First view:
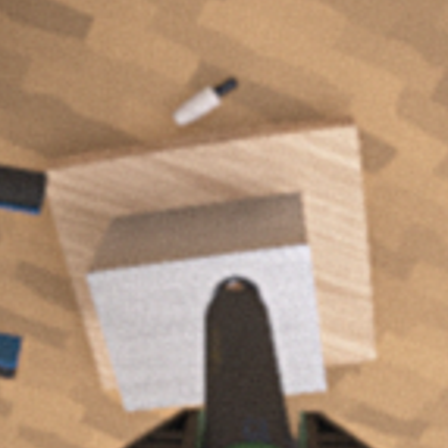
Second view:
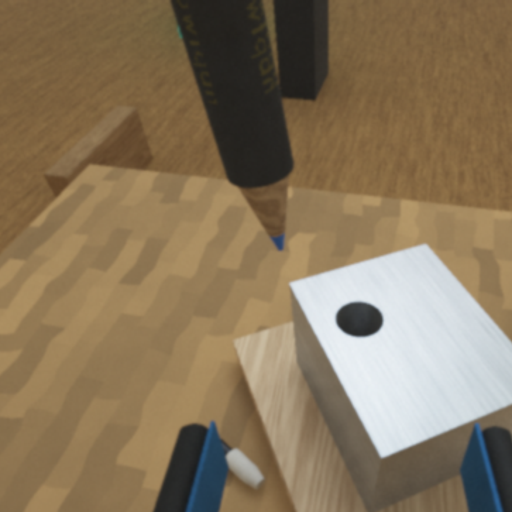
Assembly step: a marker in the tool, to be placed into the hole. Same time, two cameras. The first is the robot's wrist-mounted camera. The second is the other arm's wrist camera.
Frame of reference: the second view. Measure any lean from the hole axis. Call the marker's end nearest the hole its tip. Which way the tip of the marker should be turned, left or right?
It should be turned to the left.
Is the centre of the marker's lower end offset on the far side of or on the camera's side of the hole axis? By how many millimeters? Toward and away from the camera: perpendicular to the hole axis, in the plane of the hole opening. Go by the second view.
camera's side, 6.5 mm
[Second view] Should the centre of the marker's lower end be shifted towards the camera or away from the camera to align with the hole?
away
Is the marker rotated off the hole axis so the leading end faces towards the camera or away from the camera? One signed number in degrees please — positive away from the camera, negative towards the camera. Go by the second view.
-2
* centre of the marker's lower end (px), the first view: [233, 283]
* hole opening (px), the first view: [236, 298]
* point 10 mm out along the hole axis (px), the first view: [236, 311]
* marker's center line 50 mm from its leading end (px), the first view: [240, 353]
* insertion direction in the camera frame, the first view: [0.02, -0.52, 0.85]
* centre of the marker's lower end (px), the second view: [280, 249]
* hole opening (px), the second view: [359, 318]
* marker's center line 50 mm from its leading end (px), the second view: [237, 80]
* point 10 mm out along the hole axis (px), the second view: [360, 301]
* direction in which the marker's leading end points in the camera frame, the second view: [0.12, 0.65, 0.75]
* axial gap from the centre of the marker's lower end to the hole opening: 41.2 mm
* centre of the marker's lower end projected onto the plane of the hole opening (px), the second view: [289, 331]
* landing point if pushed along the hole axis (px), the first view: [237, 231]
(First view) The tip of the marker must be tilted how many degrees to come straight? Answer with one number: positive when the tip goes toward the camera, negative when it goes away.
+7°
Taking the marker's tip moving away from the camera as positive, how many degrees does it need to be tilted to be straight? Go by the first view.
-7°
